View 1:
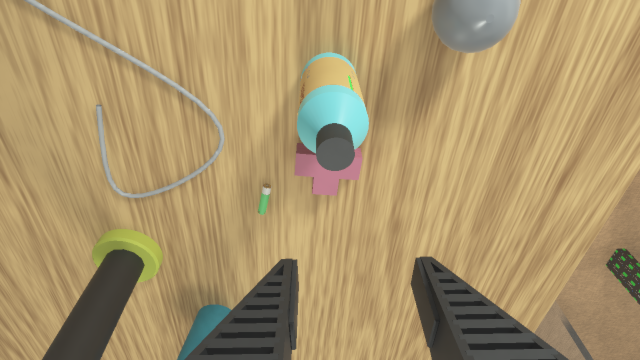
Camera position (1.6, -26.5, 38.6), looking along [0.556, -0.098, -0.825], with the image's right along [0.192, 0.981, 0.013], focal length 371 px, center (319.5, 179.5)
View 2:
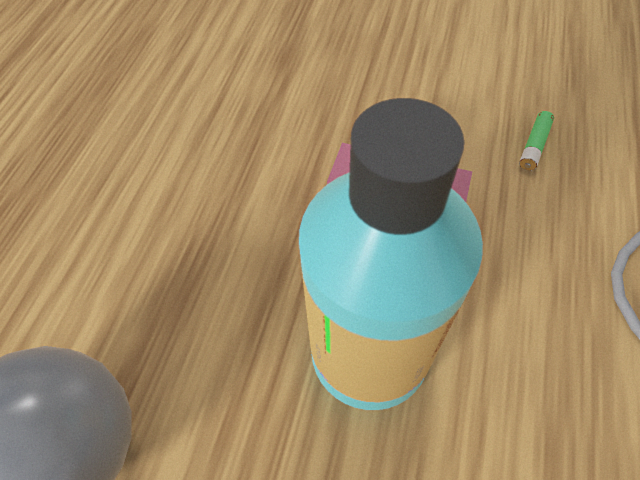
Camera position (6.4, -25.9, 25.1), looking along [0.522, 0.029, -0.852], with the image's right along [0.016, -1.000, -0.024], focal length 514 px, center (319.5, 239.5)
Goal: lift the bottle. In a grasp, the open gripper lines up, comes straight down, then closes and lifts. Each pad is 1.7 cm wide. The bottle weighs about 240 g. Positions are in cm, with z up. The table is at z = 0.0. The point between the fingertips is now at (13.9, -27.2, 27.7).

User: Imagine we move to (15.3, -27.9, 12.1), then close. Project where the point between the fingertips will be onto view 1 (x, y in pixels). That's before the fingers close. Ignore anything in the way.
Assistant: (331, 134)

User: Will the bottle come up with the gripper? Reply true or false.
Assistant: true
